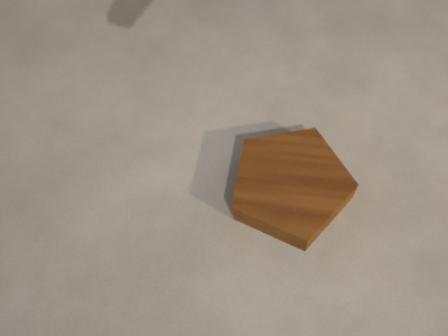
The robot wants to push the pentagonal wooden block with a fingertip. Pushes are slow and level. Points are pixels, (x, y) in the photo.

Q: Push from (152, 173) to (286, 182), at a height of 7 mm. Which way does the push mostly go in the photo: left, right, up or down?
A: right

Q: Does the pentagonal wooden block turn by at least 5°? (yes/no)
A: no
